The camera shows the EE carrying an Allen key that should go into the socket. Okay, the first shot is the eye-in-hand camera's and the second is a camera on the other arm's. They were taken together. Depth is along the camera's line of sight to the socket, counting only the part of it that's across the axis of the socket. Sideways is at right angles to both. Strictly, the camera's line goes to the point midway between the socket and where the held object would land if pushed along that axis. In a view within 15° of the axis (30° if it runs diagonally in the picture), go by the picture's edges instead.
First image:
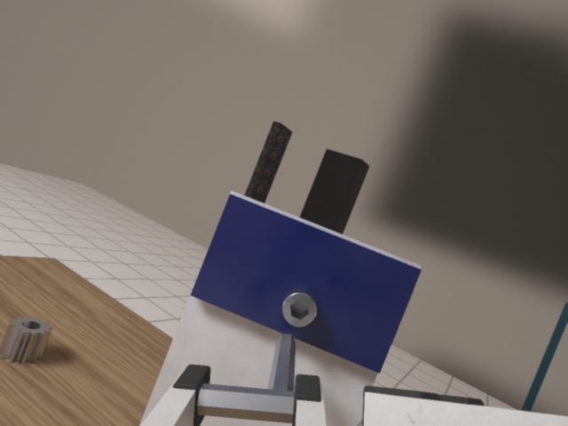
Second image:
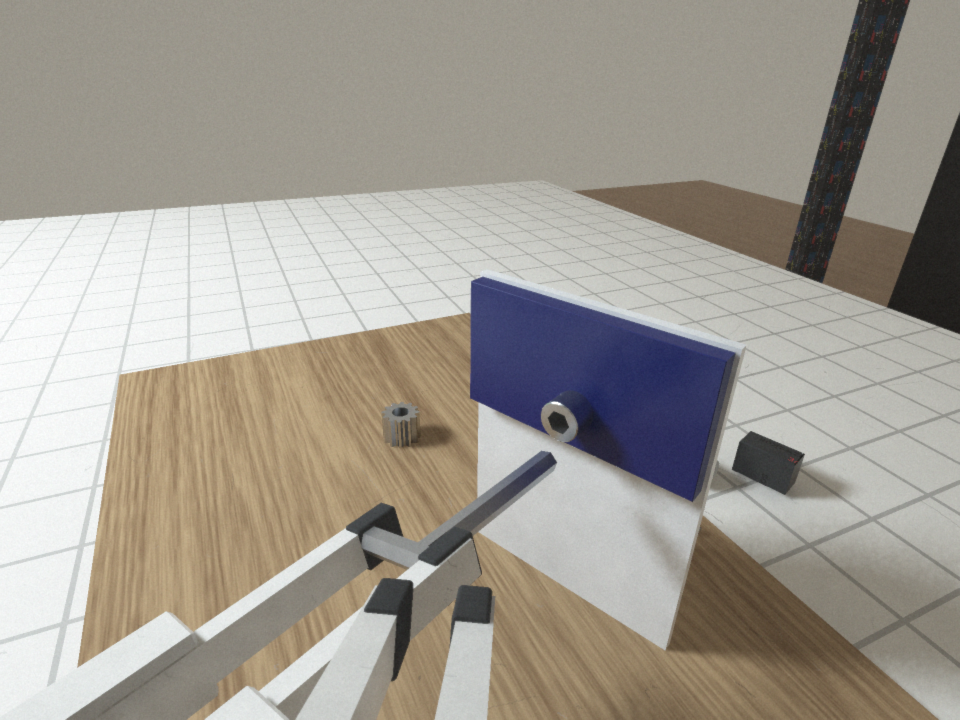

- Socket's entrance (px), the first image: [299, 309]
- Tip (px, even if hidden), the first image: [286, 341]
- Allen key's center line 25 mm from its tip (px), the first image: [284, 358]
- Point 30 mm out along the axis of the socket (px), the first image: [298, 327]
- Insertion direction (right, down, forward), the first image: [0.05, 0.00, 1.00]
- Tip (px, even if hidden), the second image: [548, 460]
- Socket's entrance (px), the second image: [558, 422]
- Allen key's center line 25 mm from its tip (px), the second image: [508, 490]
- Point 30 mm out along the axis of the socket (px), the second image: [509, 459]
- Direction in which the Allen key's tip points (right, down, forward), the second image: [0.65, -0.31, 0.70]
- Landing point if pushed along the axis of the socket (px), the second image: [554, 455]
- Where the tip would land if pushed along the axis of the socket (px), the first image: [286, 339]
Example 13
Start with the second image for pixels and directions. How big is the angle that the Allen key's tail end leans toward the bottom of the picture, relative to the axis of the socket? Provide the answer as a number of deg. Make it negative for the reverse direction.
-1
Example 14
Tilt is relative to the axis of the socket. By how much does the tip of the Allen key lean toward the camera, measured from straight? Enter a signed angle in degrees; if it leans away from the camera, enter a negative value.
-2°
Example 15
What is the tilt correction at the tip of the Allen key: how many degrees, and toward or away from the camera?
2° toward the camera
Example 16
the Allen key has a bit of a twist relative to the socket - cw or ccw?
ccw
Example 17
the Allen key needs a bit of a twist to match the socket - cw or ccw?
cw
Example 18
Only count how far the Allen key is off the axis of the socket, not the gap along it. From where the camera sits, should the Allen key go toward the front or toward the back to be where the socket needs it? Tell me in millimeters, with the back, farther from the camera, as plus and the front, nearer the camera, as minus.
-12.9 mm
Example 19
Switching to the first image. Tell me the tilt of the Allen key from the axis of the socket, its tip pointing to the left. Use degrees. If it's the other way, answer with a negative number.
1
